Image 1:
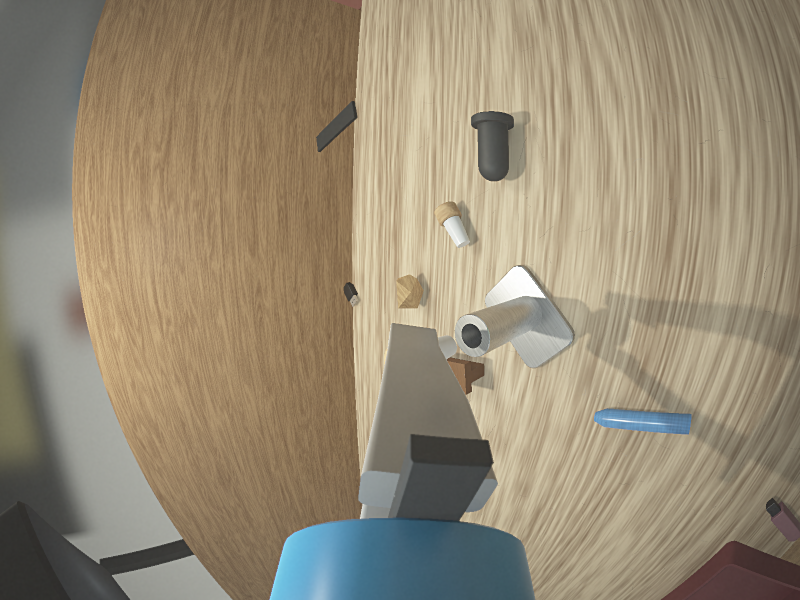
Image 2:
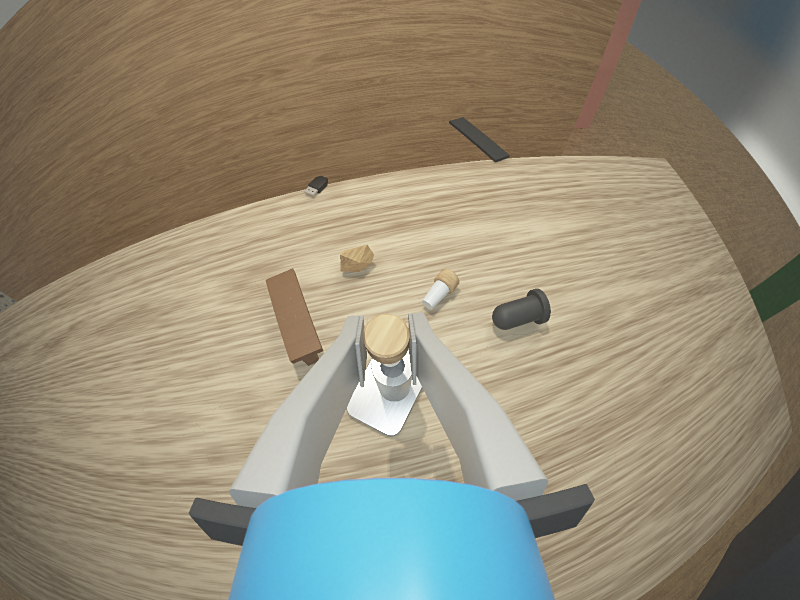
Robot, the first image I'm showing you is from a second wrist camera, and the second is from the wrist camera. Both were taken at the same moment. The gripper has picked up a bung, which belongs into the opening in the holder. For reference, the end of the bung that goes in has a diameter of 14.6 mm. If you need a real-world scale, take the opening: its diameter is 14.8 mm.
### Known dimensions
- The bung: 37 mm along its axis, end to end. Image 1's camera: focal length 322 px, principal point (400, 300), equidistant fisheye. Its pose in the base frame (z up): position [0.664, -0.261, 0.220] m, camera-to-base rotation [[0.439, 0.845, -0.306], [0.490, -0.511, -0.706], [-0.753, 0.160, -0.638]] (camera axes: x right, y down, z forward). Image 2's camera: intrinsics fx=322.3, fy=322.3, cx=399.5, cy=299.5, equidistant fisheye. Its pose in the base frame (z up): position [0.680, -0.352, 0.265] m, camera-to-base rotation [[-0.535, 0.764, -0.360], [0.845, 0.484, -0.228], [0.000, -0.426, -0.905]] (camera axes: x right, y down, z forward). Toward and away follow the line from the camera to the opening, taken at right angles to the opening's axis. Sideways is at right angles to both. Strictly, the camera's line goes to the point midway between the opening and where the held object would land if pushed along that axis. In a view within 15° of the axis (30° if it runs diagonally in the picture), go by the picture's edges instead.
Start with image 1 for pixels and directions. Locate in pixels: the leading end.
(448, 345)
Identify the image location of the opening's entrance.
(471, 336)
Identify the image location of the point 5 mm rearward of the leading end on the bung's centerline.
(442, 348)
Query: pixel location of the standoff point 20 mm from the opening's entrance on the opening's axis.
(448, 345)
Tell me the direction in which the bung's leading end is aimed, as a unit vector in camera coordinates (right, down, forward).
[0.76, -0.18, 0.63]
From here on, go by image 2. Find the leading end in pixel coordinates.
(390, 356)
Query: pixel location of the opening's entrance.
(392, 365)
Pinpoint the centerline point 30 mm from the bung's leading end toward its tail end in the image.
(386, 339)
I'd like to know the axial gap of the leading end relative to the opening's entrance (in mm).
19.5 mm
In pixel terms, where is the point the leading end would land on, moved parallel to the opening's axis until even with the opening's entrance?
(391, 365)
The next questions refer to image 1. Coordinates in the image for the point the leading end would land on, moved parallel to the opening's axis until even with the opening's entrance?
(470, 336)
